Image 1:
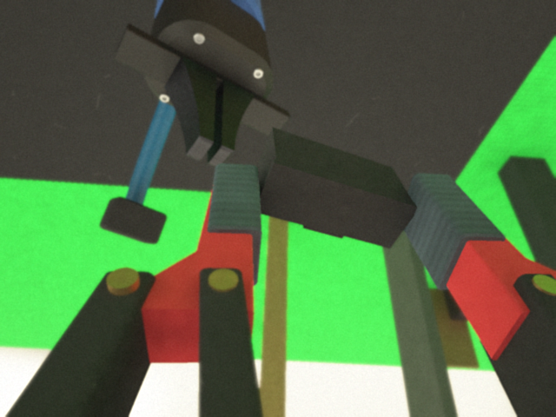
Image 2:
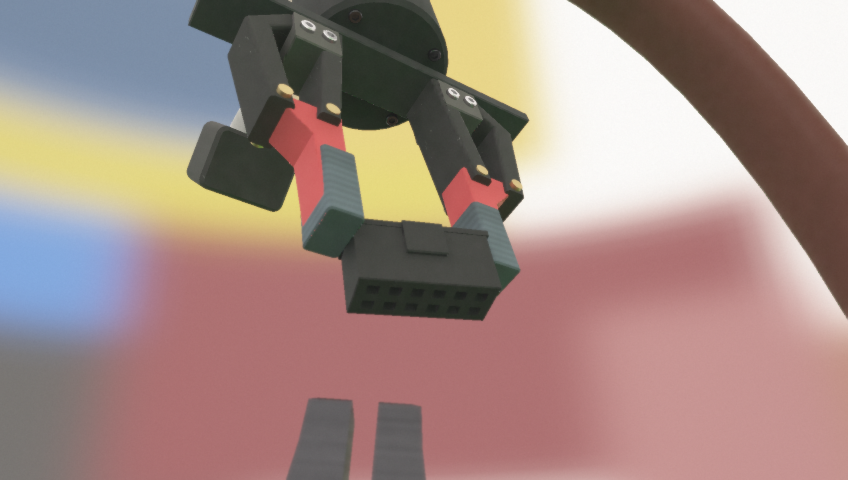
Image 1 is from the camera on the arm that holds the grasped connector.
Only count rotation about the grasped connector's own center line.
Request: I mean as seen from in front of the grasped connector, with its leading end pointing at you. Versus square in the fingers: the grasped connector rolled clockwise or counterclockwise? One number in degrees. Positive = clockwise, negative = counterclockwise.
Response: -16
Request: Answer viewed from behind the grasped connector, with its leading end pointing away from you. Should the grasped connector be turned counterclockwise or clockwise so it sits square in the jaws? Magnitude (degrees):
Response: 16° counterclockwise
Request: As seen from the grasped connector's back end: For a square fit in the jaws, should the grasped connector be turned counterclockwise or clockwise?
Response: counterclockwise
